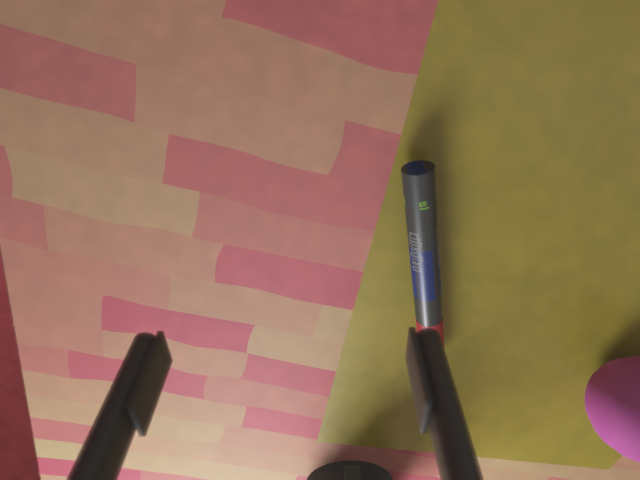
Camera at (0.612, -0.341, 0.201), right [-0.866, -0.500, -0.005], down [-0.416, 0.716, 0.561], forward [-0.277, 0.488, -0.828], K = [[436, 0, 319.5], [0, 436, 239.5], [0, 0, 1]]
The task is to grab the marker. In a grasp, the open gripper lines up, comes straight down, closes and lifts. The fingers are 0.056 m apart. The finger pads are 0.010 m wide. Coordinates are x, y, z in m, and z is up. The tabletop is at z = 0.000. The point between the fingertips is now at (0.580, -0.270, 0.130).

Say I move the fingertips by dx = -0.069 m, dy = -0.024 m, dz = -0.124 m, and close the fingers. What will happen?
It's held firmly, and lifts cleanly.

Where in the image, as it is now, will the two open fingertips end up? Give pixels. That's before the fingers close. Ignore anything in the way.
(395, 172) and (510, 170)

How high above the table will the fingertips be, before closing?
0.006 m

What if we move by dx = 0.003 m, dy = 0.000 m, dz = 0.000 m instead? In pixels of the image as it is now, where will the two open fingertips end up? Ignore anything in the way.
(157, 341) and (397, 338)

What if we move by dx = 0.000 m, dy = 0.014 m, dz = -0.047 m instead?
(195, 264) and (360, 261)
